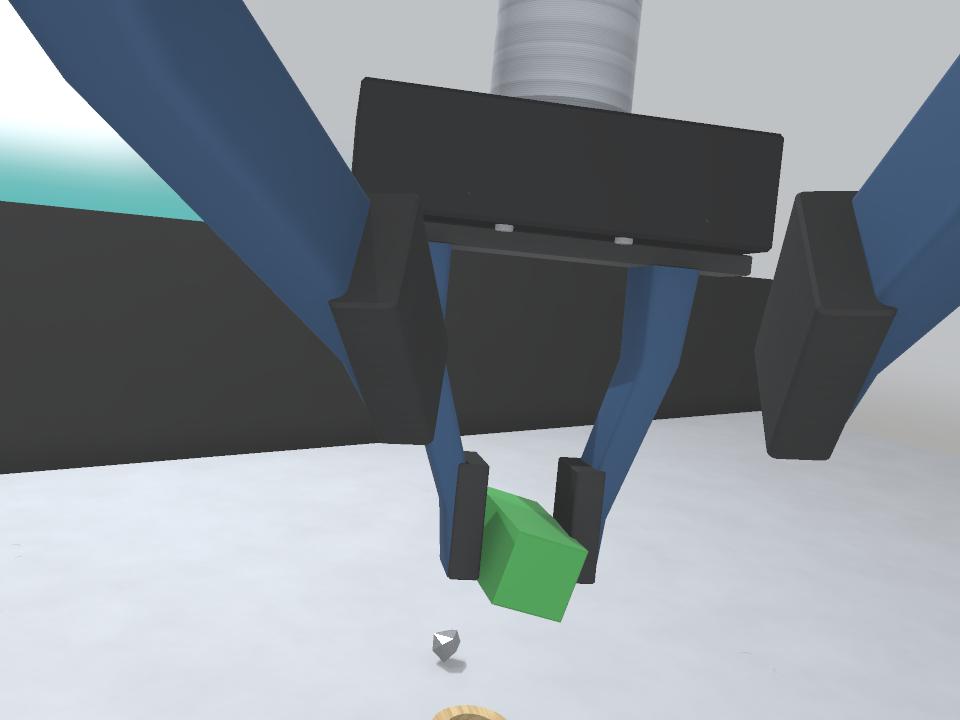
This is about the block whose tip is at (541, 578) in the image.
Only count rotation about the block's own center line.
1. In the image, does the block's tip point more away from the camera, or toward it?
toward

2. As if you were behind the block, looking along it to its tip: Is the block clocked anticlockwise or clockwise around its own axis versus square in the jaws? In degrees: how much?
15° anticlockwise
